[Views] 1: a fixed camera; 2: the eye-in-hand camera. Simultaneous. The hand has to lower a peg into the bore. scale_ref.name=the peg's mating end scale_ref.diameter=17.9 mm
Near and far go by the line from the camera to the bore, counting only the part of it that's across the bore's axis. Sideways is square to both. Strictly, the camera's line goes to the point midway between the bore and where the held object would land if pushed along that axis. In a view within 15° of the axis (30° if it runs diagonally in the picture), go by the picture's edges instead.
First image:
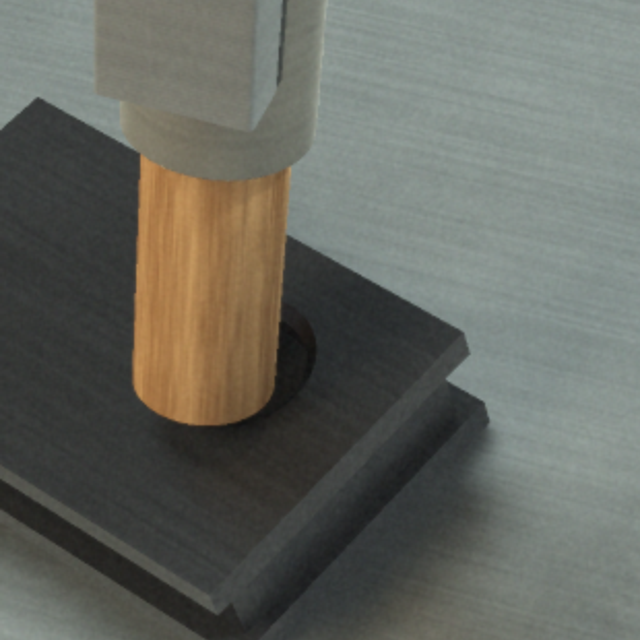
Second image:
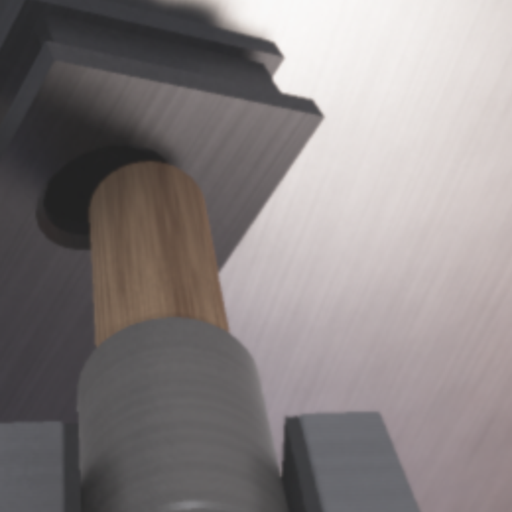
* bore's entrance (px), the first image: (232, 360)
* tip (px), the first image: (203, 380)
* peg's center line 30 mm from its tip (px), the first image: (214, 193)
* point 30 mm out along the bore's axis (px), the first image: (172, 210)
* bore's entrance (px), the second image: (105, 198)
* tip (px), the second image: (147, 211)
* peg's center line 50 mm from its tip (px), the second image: (175, 444)
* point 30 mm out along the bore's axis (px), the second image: (171, 350)
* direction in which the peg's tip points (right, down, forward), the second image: [-0.02, -0.43, 0.90]
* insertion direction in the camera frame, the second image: [-0.29, -0.59, 0.76]
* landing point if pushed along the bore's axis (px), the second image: (140, 197)
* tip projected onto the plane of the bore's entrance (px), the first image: (210, 394)
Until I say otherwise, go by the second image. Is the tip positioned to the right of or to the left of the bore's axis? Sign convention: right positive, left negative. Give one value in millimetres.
5.1
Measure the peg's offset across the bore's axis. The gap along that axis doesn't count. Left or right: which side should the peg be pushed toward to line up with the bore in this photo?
left
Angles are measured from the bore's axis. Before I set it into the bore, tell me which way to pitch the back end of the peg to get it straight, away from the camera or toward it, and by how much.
Away from the camera by 17°
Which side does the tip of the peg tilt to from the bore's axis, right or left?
right
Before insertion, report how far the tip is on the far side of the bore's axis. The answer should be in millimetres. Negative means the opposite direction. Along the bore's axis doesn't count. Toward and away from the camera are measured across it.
3.1
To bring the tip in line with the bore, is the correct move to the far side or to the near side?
near side
